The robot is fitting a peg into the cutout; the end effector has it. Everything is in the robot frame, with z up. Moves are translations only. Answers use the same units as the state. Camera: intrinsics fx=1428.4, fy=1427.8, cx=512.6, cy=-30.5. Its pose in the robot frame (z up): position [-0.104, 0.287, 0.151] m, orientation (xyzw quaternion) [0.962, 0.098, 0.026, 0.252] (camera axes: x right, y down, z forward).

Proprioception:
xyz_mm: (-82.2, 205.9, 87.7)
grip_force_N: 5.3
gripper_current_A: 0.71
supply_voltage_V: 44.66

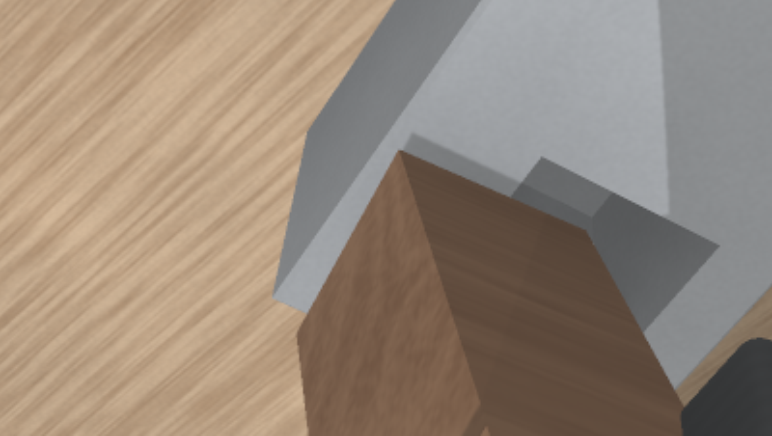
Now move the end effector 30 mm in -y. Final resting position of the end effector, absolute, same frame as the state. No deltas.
(-82.2, 175.9, 87.7)
